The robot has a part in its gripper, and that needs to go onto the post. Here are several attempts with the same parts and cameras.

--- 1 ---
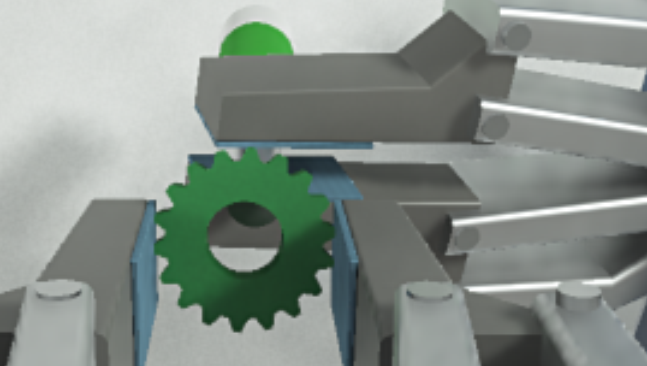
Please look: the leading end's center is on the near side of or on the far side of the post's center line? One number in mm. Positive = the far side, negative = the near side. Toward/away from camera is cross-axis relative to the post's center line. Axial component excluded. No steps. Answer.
2.6
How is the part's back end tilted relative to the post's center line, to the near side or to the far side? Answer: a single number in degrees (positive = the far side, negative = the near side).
-24
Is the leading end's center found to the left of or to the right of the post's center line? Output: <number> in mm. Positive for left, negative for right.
1.3
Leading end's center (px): [244, 234]
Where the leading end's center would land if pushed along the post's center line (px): [244, 217]

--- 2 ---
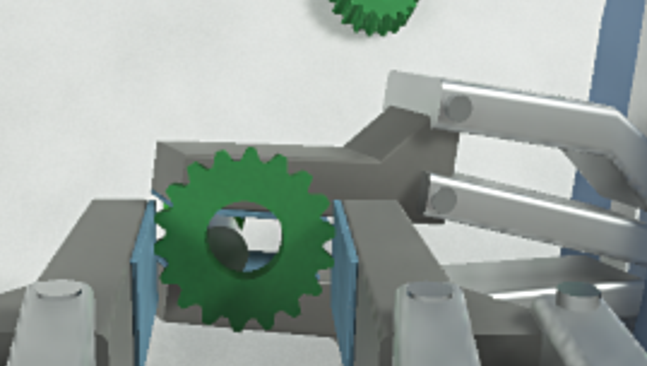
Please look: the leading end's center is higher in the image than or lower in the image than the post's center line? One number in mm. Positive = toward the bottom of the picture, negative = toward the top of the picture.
-3.5
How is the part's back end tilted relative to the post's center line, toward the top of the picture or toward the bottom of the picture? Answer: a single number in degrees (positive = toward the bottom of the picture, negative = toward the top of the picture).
-6
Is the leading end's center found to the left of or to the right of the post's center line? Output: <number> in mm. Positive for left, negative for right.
-3.1
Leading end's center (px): [244, 234]
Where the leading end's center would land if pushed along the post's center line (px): [242, 229]

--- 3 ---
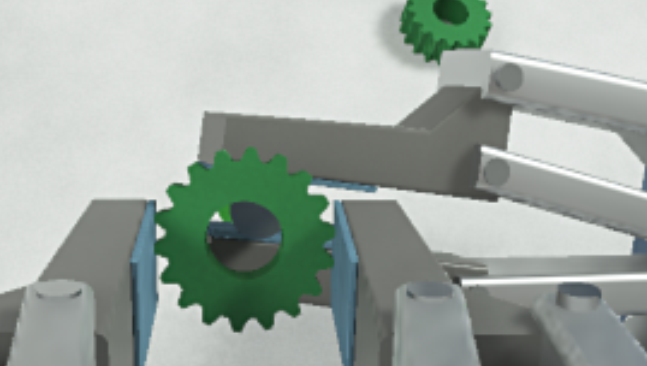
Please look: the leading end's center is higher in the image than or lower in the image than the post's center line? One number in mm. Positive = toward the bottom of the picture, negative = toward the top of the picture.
3.5
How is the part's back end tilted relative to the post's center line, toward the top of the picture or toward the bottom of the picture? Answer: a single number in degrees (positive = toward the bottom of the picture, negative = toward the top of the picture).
0
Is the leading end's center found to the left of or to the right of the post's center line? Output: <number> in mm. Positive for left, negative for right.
2.1
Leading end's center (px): [244, 234]
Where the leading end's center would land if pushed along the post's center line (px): [244, 234]

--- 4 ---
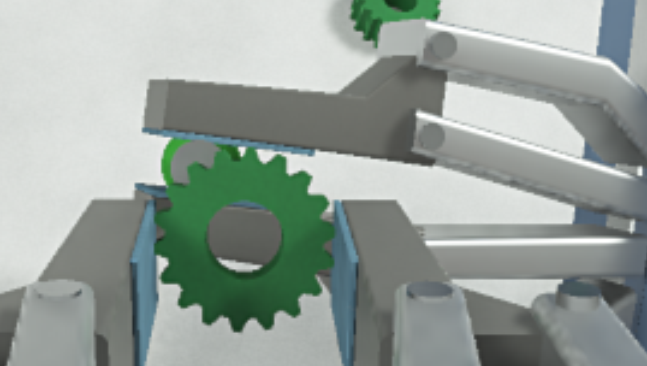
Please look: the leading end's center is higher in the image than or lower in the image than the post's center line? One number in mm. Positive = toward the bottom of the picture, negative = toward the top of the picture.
9.1
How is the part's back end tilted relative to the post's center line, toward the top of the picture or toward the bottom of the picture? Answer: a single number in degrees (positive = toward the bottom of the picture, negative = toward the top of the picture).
1
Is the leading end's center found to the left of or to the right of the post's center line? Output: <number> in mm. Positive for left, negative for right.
-6.4
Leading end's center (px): [244, 234]
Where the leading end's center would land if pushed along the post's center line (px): [243, 231]

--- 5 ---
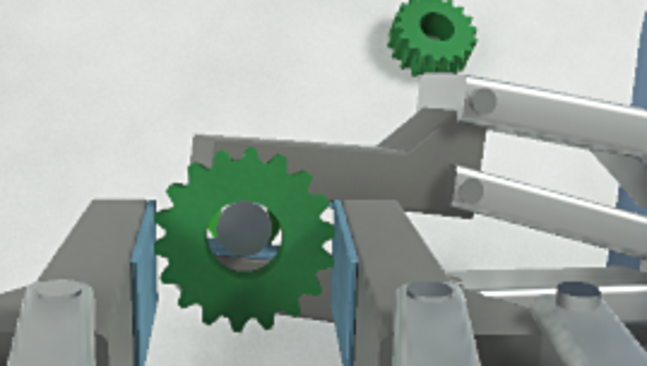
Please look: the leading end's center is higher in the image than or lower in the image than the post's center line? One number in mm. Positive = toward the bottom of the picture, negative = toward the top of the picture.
0.0
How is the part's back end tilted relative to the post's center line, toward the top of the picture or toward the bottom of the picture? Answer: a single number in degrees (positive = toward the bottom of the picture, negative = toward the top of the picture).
0
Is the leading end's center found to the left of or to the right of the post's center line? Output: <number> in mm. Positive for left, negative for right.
0.0
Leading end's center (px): [244, 234]
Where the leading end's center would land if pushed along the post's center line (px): [244, 228]

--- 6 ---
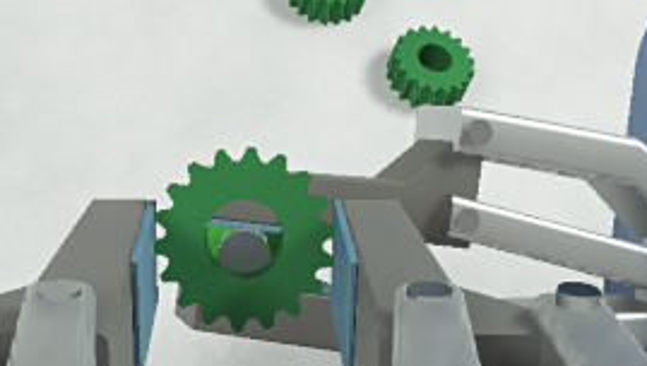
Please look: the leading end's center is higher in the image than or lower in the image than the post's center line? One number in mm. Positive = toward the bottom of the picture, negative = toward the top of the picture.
-4.2
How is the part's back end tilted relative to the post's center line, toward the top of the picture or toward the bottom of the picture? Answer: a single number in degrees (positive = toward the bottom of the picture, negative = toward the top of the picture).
0
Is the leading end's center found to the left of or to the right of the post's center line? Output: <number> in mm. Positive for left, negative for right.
0.0
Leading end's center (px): [244, 235]
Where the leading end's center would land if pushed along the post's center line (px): [244, 230]

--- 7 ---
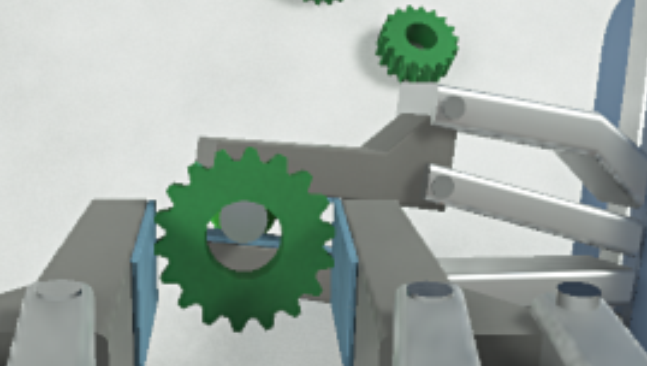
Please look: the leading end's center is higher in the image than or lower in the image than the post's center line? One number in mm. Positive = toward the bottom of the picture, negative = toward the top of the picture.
-0.3
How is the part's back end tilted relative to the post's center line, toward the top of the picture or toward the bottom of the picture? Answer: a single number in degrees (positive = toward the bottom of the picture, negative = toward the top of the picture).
0
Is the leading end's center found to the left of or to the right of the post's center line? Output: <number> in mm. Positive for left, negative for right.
0.0
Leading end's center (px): [243, 234]
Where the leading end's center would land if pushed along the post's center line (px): [243, 217]

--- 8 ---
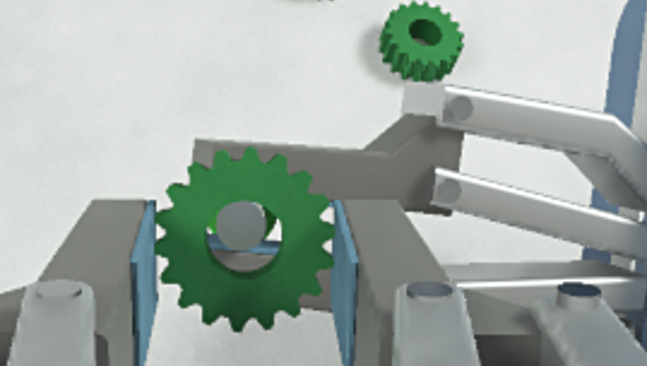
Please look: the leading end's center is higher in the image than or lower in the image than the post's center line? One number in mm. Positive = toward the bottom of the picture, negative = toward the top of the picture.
-0.9
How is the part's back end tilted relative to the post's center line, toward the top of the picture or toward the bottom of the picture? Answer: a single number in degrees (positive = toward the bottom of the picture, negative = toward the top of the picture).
0
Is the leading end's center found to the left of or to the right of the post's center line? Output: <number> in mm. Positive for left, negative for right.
-0.5
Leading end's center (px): [244, 234]
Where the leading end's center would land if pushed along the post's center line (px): [244, 220]
